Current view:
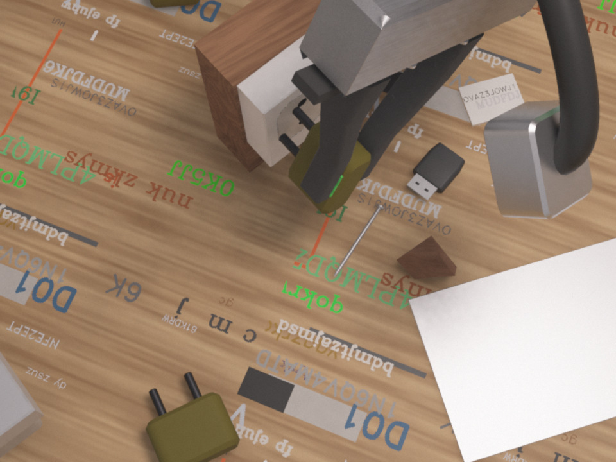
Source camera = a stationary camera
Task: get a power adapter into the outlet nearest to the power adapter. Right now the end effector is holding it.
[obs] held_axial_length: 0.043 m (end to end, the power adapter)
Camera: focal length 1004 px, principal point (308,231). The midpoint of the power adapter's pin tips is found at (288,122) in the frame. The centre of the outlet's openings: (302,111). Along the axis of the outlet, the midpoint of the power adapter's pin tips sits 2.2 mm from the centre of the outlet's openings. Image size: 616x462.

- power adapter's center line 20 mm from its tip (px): (315,152)
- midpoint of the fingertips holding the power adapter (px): (335,180)
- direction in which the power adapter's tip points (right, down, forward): [-0.65, -0.72, 0.26]
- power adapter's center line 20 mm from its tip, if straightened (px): (315,152)
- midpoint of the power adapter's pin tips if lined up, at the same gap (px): (305,114)
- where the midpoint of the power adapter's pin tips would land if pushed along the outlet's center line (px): (285,119)
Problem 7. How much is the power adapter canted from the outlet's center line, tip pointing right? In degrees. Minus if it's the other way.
0.0
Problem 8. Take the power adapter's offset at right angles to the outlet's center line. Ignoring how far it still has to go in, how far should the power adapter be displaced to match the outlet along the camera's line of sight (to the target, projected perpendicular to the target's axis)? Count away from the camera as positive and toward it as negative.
+8 mm
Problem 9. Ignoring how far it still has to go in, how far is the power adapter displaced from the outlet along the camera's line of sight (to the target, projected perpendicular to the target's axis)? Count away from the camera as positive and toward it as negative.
-8 mm
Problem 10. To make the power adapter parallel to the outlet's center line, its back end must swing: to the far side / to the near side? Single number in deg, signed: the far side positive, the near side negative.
0.0
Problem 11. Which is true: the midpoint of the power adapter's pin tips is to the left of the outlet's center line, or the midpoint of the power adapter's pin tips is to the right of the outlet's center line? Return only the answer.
left
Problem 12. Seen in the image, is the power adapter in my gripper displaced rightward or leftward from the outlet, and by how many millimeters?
Leftward, 9 mm
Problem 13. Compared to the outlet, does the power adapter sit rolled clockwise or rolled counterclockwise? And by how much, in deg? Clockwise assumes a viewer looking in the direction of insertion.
28.3° clockwise
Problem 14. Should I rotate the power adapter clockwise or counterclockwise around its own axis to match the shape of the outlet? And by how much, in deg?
28.3° counterclockwise
